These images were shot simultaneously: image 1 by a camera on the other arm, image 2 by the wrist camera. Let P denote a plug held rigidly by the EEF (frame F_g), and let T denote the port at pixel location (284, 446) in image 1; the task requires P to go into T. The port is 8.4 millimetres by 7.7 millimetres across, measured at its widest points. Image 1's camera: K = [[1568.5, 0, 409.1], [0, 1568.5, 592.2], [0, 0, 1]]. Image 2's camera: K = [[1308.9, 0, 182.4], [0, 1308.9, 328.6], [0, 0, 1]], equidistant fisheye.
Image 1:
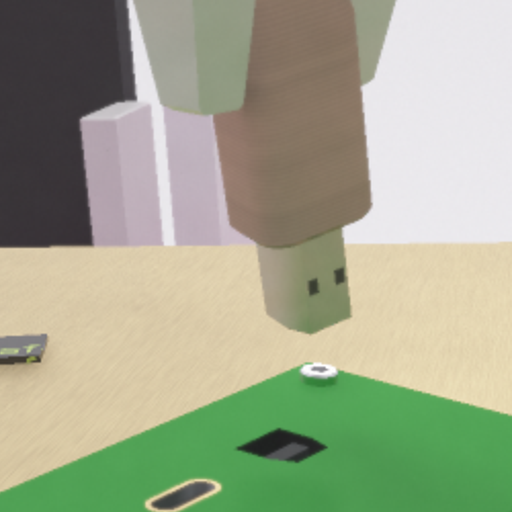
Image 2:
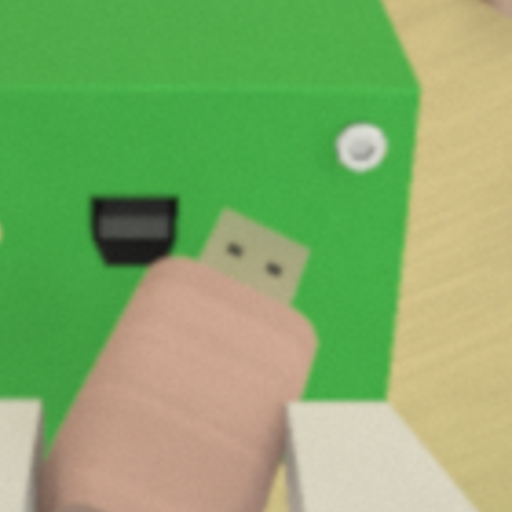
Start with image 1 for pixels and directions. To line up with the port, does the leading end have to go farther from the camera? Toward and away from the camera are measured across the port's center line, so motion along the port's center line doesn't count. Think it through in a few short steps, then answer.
Image 1: leading end at [313, 315], port at [284, 446]
Image 2: leading end at [251, 259], port at [134, 231]
Let g be the gap along the axis, d the offset away from image 1's camera, and s the offset to the right in image 1
s ≈ 2.6 mm
In image 1 it looks 14.9 mm out along the axis: 0.93 g + 0.37 d = 14.9
In image 2 it looks 10.2 mm across the axis (right is positive): 0.8 d + 0.6 s = 10.2
Solving: g = 11.7 mm, d = 10.8 mm
Answer: No
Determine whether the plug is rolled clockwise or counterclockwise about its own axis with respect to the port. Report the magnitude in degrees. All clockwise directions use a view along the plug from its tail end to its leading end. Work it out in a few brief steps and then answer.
Across its leading end, its midline runs from [284, 327] to [342, 303]
Matched to the port, that would run from [293, 331] to [332, 299]
So it's rolled about 22° clockwise
Answer: 22° clockwise
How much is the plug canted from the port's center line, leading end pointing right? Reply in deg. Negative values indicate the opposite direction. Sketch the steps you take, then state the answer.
Leading end at [313, 315]
30 mm back along its center line: [281, 54]
If it were straight, that would be at [324, 37]
The difference has a component of 42.4 px left
At about 9.74 px/mm, that's 42.4 / 9.74 = 4.4 mm
Its tail end leans asin(4.4 / 30) = 8° that way, so its leading end points right
Answer: 8
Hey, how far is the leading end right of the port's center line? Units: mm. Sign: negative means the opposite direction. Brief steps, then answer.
Leading end at [313, 315], port at [284, 446]
Gap along the axis ≈ 11.8 mm
Pushed straight in, it lands at [309, 413]
Its miss has a component of 23.4 px right
Scale that way ≈ 8.83 px/mm
Offset = 23.4 / 8.83 = 2.7 mm
Answer: 2.7
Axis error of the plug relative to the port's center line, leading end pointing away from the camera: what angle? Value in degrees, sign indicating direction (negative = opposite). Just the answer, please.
13
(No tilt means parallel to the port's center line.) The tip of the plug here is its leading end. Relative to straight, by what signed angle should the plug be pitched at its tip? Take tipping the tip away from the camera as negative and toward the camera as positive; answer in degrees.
+13°
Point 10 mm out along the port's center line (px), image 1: [287, 359]
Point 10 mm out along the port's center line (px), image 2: [131, 285]
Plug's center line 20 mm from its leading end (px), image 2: [195, 390]
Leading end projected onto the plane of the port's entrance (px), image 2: [244, 197]
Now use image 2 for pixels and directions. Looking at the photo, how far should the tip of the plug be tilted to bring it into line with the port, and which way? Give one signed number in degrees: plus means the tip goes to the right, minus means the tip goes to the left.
-15°
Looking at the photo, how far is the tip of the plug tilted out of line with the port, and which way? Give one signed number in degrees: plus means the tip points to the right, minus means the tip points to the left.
15°
